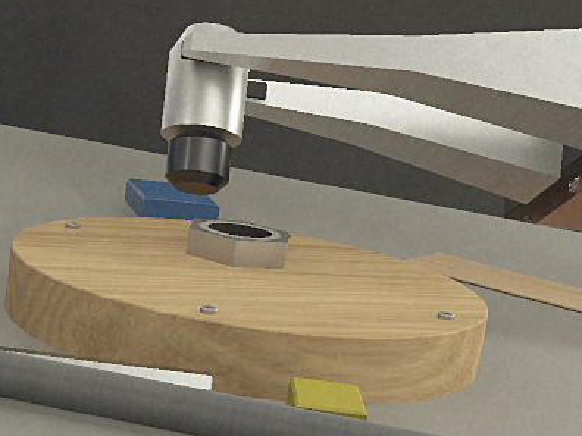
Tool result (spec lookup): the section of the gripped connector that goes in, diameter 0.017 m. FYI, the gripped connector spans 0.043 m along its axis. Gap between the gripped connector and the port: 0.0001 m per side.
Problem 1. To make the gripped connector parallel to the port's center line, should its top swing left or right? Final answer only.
right
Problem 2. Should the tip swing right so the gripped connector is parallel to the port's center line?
no
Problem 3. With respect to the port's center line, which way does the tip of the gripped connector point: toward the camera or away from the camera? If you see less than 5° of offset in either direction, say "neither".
toward
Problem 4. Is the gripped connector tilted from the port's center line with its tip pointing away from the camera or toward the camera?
toward
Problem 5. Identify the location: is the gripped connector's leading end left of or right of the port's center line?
left
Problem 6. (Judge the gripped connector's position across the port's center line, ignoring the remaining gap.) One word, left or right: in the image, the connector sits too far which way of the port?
left
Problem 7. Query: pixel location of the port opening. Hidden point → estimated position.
(239, 230)
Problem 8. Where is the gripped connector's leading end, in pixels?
(195, 188)
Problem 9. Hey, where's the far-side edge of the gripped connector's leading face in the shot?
(195, 194)
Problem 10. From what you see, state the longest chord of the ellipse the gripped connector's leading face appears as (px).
45 px
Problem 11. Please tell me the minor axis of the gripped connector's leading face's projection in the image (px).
12 px
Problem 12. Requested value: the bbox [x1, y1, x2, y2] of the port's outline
[207, 222, 271, 237]
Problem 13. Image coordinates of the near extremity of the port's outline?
(239, 236)
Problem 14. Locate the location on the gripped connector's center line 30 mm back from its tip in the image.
(207, 78)
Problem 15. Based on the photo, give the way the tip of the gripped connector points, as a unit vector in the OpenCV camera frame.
[-0.10, 0.99, -0.09]
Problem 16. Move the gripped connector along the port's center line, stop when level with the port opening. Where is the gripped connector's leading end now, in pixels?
(191, 221)
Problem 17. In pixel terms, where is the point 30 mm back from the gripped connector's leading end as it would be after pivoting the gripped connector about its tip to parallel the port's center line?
(211, 73)
